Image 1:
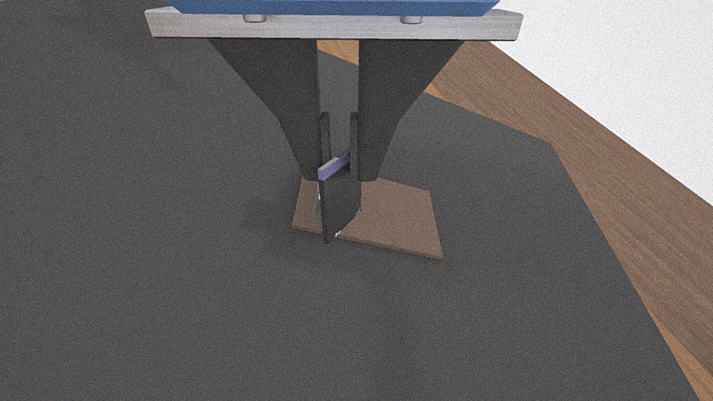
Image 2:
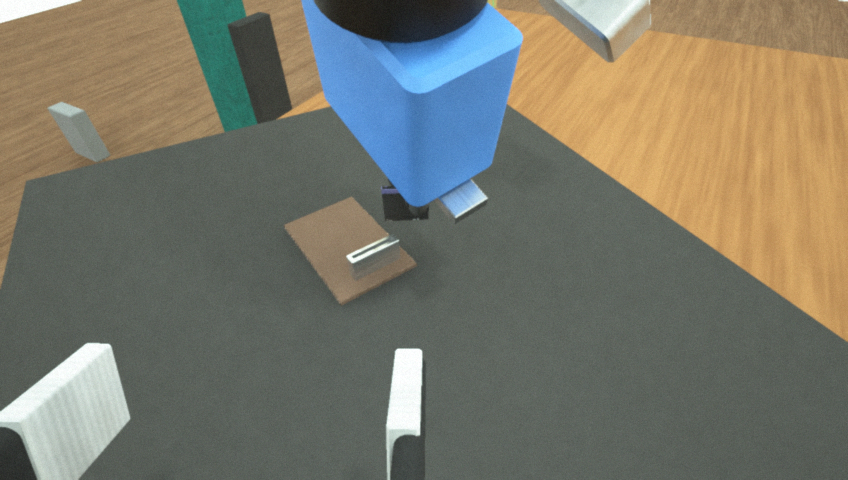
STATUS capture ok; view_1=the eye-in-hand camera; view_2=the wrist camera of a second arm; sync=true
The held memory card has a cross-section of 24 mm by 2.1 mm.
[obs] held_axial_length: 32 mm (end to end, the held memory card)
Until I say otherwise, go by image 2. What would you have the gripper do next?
Swing the held memory card's top 20° away from the viewer, pivoting on its leading end. Roll it 32° anticlockwise, as seen from its top. Move the held memory card 19.6 mm to the left and 19.6 mm toward the viewer. Then slide it straight in.
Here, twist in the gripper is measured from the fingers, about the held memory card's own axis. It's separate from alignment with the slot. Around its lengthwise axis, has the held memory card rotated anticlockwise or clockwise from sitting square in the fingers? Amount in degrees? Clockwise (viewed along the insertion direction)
32° clockwise
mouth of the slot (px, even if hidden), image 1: [329, 178]
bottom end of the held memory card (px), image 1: [343, 226]
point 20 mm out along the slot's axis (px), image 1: [341, 144]
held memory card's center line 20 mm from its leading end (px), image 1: [342, 184]
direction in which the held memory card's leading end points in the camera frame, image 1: [-0.01, 0.81, 0.59]
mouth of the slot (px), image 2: [372, 247]
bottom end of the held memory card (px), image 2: [406, 218]
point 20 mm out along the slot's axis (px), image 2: [368, 218]
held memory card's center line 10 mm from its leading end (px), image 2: [406, 209]
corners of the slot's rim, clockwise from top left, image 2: [351, 256], [391, 236], [394, 239], [353, 258]
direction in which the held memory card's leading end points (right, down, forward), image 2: [-0.02, 0.45, 0.89]
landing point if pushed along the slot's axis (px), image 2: [406, 219]
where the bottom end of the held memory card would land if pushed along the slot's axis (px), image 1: [342, 227]
